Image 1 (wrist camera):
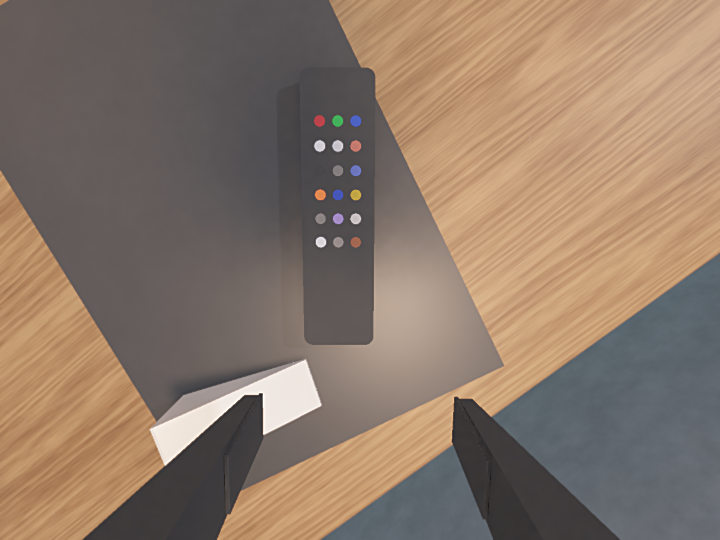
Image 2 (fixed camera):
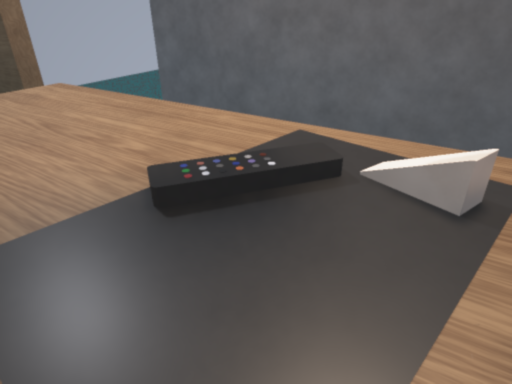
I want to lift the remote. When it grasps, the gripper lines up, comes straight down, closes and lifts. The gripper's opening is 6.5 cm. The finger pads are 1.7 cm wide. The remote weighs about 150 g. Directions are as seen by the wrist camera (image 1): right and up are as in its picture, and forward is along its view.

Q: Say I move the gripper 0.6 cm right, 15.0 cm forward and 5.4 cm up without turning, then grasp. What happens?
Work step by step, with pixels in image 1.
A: Open fingertips: (322, 264) and (411, 265)
Their height above the table: 0.7 cm
Way in: a finger hits the remote at (319, 254).
Answer: A finger hits the remote on the way in.

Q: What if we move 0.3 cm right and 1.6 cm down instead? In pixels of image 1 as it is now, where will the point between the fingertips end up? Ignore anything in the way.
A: (365, 462)

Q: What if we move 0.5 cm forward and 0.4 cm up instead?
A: (358, 400)

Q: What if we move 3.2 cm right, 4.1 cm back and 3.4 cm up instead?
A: (491, 338)

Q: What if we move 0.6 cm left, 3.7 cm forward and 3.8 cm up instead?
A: (345, 298)
